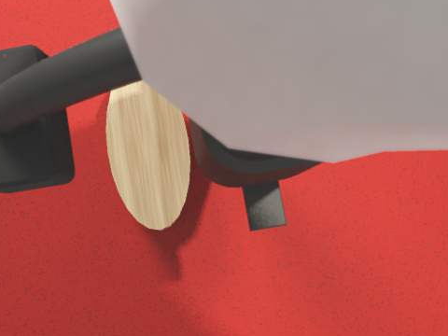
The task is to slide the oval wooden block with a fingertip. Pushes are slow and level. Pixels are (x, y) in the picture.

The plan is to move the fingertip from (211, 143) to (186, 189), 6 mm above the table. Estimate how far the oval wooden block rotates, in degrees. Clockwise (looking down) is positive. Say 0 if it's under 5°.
19
